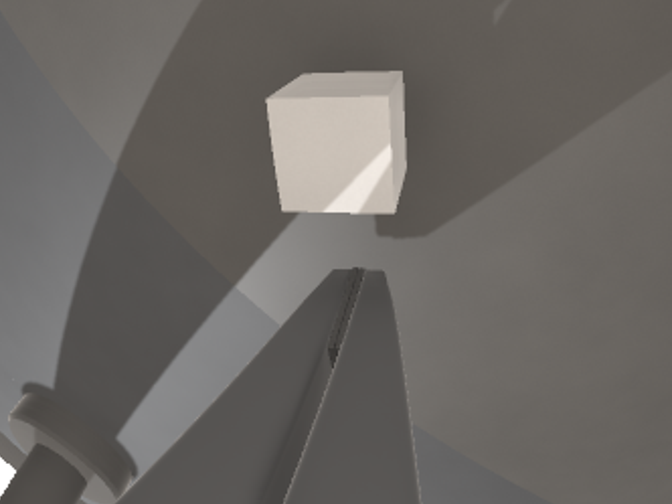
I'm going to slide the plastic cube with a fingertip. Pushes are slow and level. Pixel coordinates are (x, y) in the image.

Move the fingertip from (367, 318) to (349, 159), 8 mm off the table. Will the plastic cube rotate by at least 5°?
No
